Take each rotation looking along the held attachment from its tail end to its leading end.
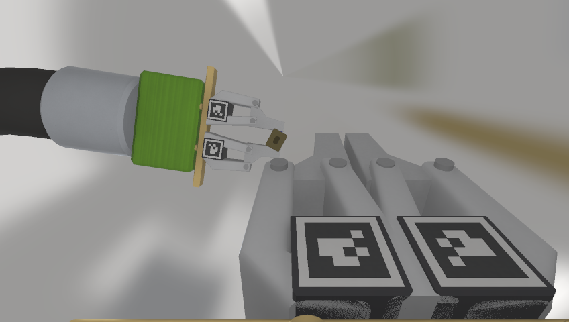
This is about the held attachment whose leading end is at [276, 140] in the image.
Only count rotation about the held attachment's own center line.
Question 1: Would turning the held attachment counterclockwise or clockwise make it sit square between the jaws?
Clockwise
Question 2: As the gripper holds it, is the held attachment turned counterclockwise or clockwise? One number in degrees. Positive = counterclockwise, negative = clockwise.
20
